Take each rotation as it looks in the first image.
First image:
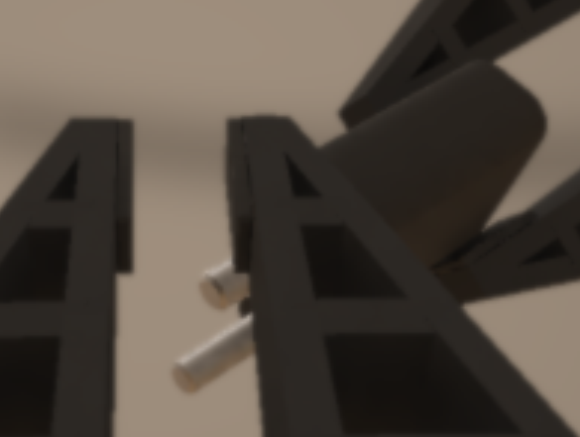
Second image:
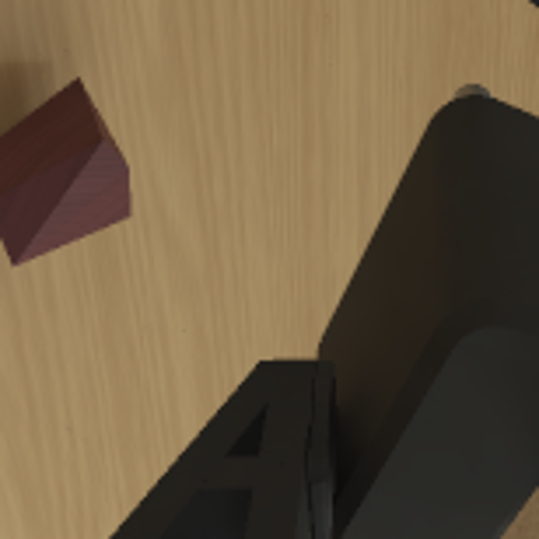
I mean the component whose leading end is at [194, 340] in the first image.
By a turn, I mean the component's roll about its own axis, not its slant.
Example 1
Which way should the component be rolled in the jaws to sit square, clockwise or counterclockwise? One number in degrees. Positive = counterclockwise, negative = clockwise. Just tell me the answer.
-25
